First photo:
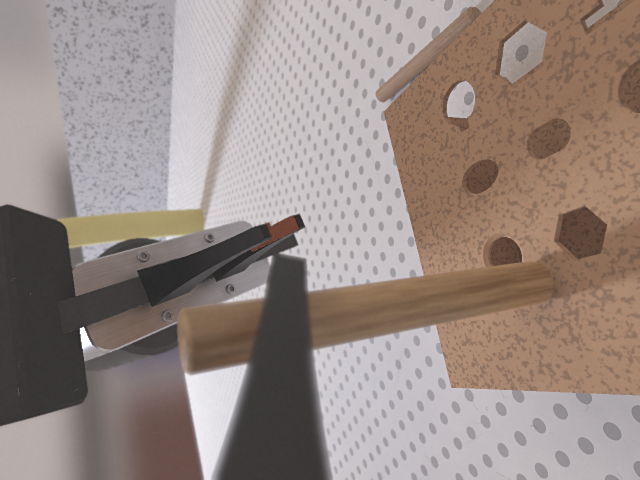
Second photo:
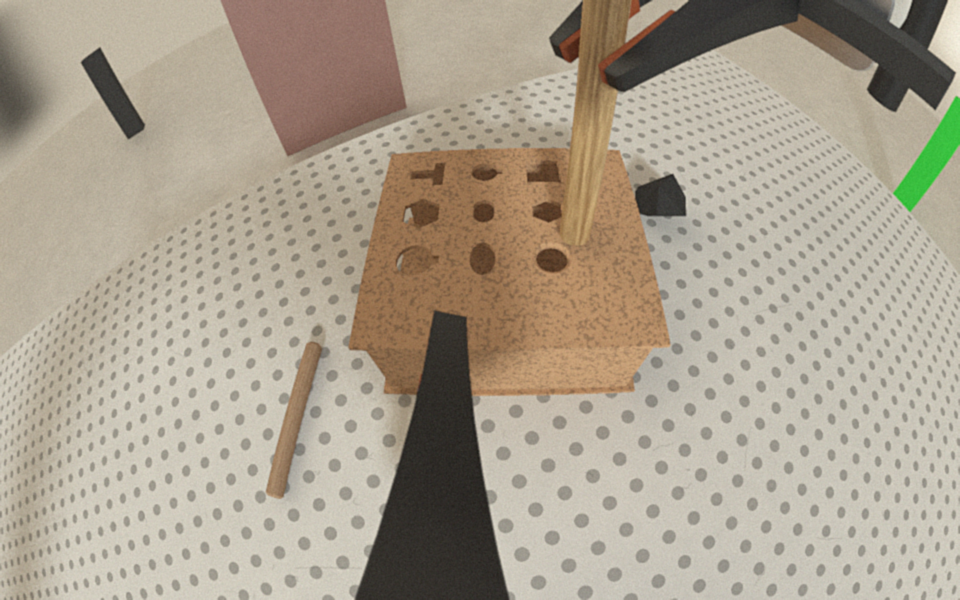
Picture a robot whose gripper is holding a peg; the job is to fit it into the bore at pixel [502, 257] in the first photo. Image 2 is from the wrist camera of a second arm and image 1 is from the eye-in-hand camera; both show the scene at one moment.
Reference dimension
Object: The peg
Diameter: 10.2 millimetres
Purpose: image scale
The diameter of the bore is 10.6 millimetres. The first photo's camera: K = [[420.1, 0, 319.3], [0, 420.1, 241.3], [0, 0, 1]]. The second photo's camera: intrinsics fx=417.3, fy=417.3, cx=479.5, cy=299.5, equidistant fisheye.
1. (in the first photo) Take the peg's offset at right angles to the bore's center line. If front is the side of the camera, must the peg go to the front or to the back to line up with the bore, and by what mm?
To the back, 9 mm.
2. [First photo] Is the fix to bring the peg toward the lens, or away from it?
Away from the lens, 9 mm.
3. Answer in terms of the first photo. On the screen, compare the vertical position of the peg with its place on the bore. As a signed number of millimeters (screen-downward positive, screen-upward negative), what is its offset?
+7 mm
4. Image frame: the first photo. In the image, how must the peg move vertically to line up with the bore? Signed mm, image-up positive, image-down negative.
+7 mm
